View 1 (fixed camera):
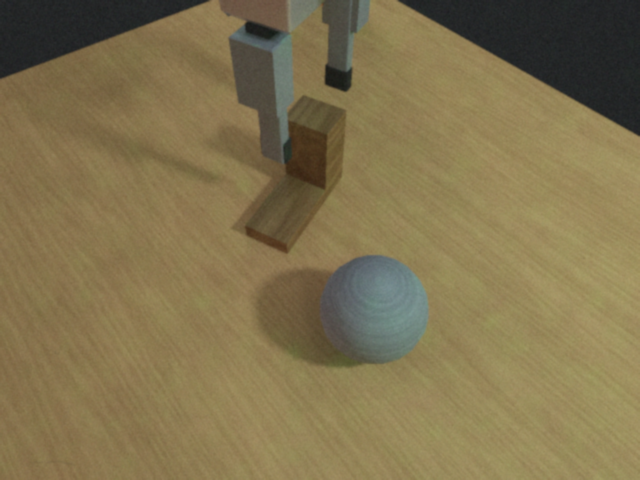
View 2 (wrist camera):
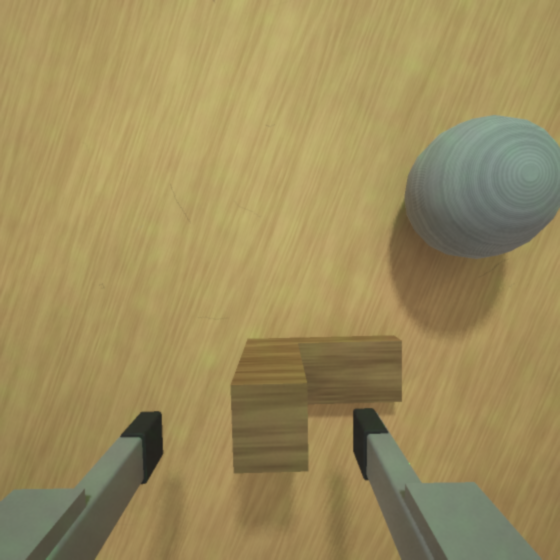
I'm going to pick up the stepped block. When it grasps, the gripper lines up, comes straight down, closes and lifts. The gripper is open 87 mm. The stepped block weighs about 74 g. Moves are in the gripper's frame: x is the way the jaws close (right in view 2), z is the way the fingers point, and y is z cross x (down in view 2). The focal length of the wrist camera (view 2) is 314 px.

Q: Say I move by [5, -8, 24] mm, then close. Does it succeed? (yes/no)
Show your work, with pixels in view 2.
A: Open fingertips: [188, 394] and [351, 391]
Their height above the table: 38 mm
Way in: clear.
The fingers overlap it by 36 mm from their tips.
Width at the pads: 31 mm
Once gripped, the pads press on it head-on.
Weight: about 74 g
Center of mass: [294, 384], 13 mm horizontally from the middle of where it's gripped
The pads can hold that.
Answer: yes
